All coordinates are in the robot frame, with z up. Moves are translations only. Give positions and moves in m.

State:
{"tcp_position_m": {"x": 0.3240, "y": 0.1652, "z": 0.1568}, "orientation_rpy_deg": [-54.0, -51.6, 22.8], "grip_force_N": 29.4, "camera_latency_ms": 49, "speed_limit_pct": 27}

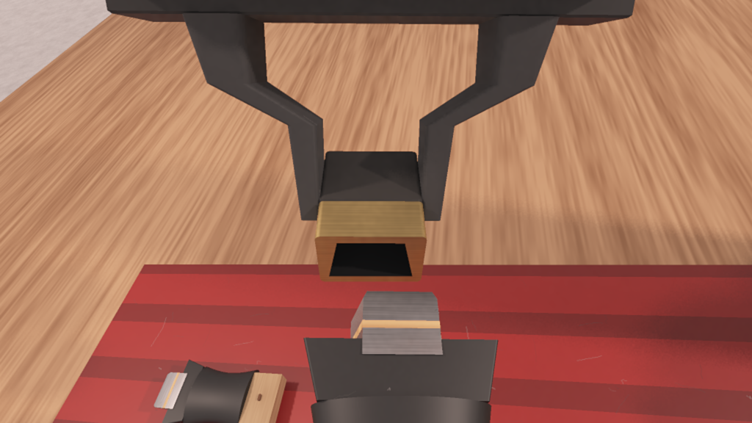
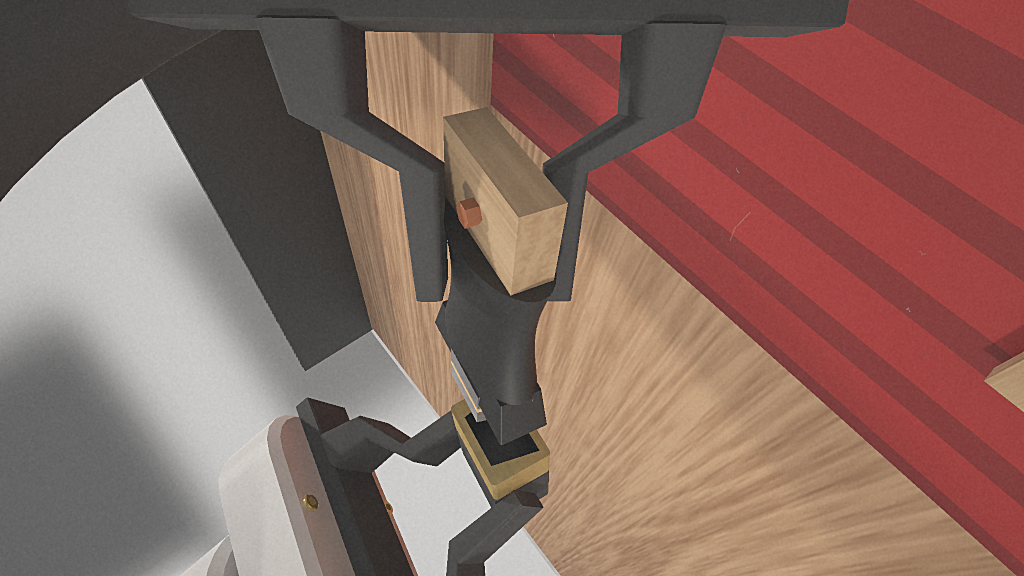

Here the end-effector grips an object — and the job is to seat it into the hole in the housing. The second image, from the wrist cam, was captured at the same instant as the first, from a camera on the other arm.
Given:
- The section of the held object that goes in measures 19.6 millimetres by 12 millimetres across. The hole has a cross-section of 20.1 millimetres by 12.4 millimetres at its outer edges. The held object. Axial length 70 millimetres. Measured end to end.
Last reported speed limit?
27%
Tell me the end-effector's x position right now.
0.3240
